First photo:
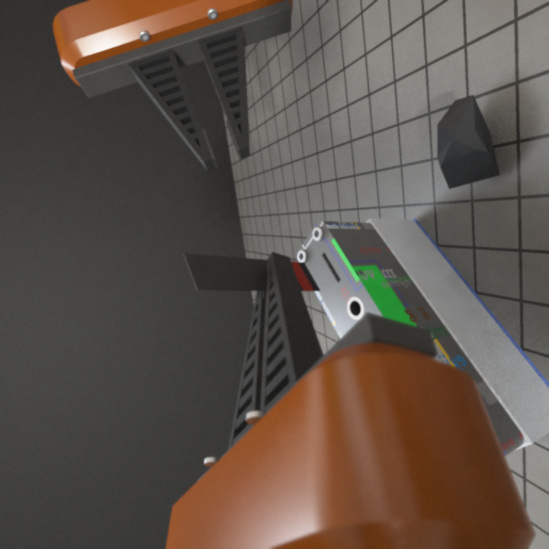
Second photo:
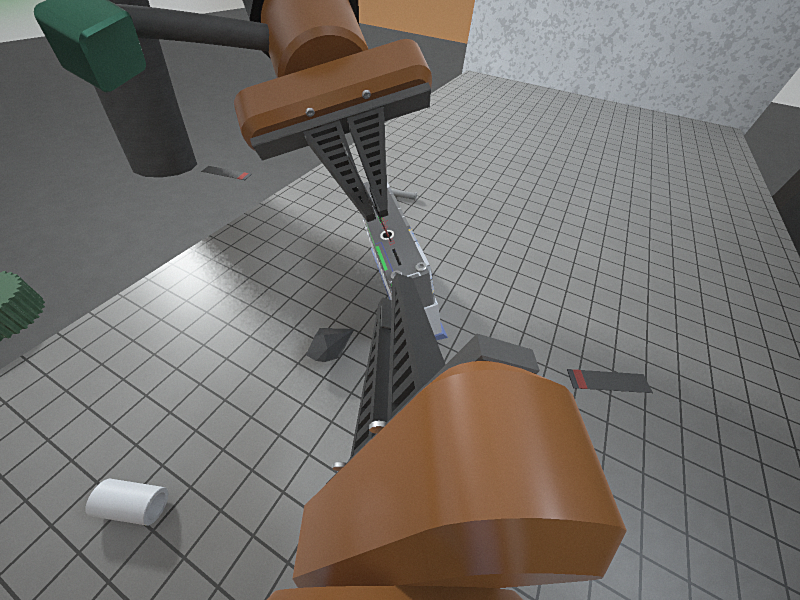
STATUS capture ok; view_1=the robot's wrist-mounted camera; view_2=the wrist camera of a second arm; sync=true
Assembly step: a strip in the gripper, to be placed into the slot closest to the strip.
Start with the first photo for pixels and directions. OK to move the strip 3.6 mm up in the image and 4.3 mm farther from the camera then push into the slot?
No. Tilt the strip's back end 4° down in the image and 9° farther from the camera, pivoting on its leading end. Then make that move, and guide it straight in.
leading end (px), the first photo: x=311, y=276
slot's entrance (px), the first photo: x=330, y=267
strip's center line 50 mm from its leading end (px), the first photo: x=209, y=272
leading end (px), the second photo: x=387, y=234
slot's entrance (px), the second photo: x=396, y=256
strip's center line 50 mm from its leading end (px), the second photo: x=352, y=162
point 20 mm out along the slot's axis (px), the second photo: x=390, y=232
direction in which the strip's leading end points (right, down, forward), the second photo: [0.34, 0.56, 0.76]
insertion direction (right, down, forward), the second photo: [0.18, 0.60, 0.78]
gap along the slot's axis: 15.0 mm
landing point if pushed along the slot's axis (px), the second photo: x=392, y=251
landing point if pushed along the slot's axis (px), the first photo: x=337, y=274
